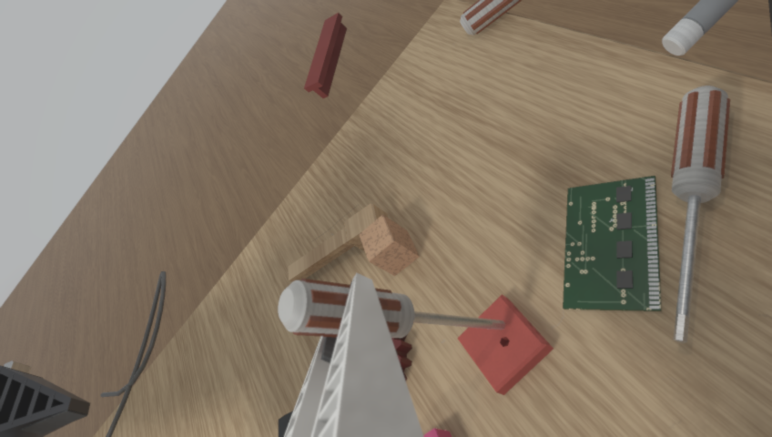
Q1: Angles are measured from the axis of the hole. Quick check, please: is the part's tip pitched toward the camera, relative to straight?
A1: Yes
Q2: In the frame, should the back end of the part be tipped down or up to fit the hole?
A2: up
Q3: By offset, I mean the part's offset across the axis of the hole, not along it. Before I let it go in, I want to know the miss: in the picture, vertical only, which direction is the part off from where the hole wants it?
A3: Up
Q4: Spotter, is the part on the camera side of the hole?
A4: No
